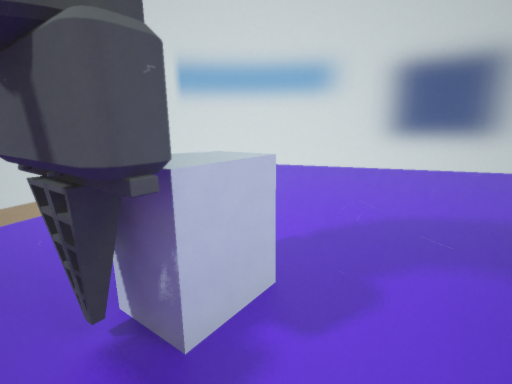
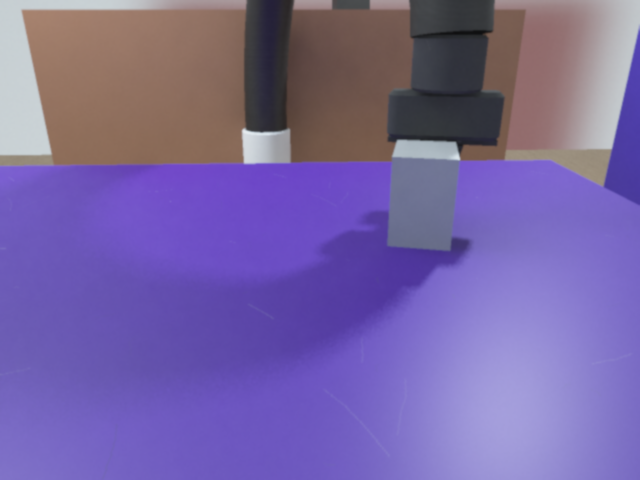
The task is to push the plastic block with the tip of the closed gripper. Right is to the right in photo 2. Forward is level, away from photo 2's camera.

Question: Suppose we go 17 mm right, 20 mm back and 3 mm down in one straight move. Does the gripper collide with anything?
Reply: Yes.
